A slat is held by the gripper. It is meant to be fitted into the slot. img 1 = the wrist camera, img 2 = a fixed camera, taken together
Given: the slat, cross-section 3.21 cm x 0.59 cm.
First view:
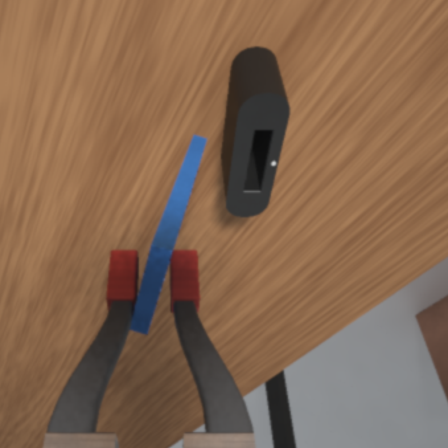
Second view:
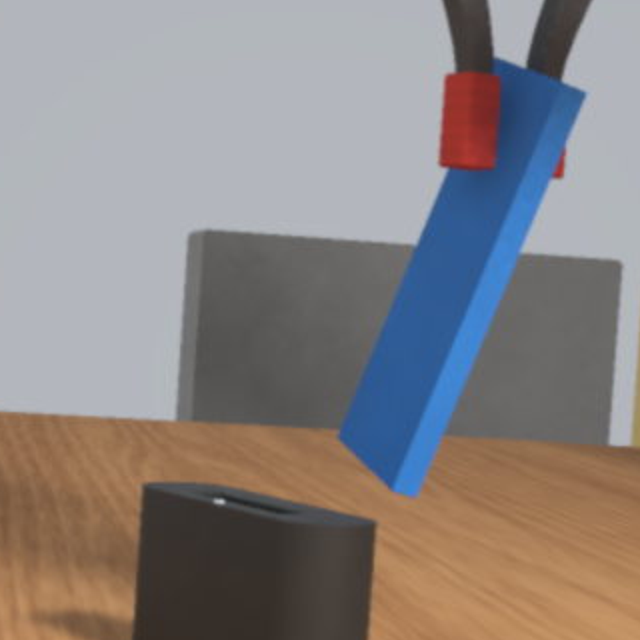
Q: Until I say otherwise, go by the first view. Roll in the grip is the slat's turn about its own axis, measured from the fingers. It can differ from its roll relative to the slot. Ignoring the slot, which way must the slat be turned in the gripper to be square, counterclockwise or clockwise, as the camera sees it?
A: It must be turned counterclockwise in the gripper.
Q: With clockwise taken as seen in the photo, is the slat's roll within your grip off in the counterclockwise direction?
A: No
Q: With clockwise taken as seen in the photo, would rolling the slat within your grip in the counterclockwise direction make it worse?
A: No
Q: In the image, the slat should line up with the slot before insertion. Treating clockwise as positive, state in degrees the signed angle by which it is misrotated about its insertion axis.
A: +12°
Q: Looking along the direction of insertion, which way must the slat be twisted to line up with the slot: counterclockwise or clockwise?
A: counterclockwise
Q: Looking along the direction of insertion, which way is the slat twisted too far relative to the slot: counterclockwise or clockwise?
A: clockwise
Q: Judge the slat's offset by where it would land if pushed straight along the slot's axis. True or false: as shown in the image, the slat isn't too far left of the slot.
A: False
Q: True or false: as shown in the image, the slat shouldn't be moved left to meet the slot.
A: True
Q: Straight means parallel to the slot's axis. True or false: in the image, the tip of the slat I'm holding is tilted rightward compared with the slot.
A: True
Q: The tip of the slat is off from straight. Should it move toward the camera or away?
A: toward
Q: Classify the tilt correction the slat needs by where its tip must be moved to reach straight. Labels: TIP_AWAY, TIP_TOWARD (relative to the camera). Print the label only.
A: TIP_TOWARD
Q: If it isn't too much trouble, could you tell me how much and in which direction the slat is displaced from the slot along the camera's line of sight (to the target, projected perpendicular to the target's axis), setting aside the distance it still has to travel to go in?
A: 7.0 mm toward the camera
